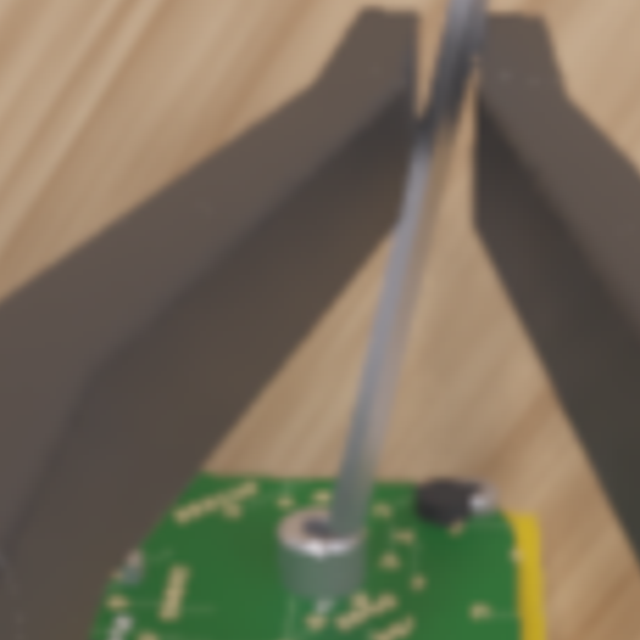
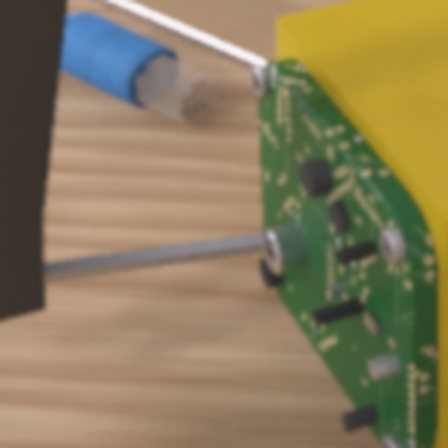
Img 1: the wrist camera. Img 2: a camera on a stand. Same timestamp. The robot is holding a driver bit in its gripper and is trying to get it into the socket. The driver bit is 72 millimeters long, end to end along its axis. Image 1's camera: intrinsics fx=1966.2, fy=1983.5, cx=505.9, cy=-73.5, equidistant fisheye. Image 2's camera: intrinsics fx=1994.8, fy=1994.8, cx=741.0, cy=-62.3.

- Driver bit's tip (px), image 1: (343, 528)
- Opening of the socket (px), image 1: (321, 526)
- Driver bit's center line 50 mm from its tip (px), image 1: (451, 75)
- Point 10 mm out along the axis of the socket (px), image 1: (321, 440)
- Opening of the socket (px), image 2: (270, 252)
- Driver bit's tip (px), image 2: (263, 242)
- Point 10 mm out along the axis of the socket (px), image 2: (220, 266)
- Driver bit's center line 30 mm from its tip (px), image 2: (102, 264)
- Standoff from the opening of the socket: 0.5 mm
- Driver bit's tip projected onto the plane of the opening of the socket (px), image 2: (265, 241)
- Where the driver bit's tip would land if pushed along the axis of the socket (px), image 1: (343, 532)
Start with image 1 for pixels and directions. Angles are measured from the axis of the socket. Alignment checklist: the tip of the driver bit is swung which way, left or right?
left
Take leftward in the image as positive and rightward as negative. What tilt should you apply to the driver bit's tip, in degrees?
-11°
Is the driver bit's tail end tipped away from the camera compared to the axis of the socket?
No
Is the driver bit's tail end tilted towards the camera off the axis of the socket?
Yes
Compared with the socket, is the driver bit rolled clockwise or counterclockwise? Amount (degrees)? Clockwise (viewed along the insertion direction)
Can't tell exactly from this view: somewhere between 33 deg clockwise and 6 deg counterclockwise. I'd look again from closer, or from another side.
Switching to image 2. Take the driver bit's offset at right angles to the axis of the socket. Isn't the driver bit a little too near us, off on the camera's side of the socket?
No
